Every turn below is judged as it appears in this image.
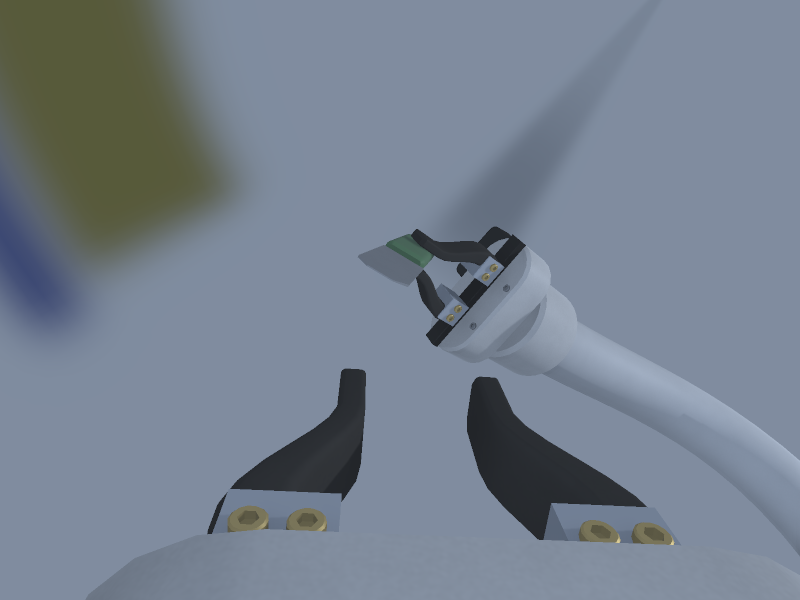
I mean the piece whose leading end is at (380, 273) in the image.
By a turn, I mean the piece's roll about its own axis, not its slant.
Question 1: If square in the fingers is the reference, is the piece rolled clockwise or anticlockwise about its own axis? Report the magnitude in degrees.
anticlockwise, 9°
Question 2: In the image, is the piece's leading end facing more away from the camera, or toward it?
toward
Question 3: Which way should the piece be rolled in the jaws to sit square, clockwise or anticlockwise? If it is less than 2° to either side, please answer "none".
clockwise
